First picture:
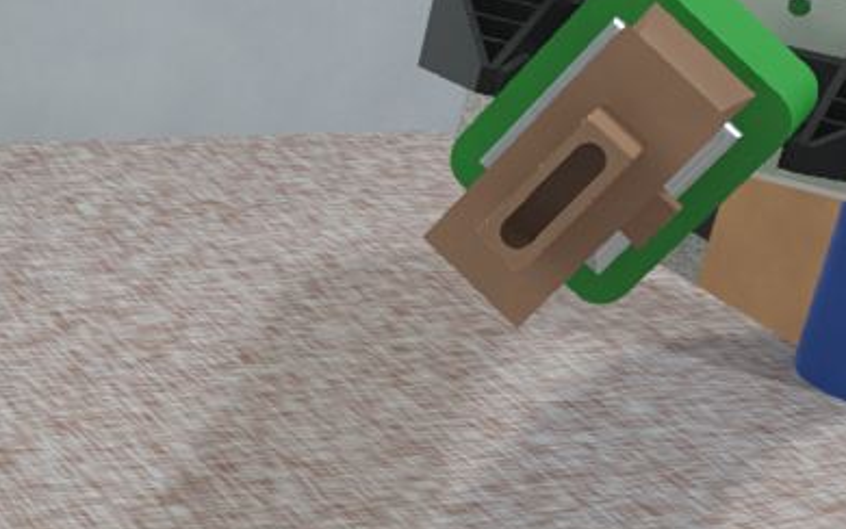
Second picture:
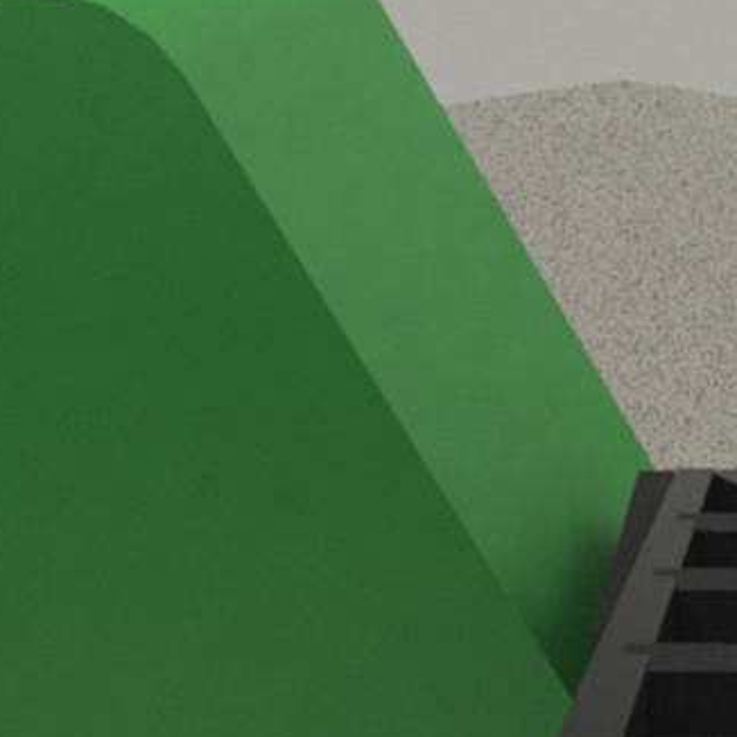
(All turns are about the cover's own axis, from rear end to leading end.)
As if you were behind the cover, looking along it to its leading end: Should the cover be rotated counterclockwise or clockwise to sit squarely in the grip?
Clockwise
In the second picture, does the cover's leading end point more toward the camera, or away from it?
Away
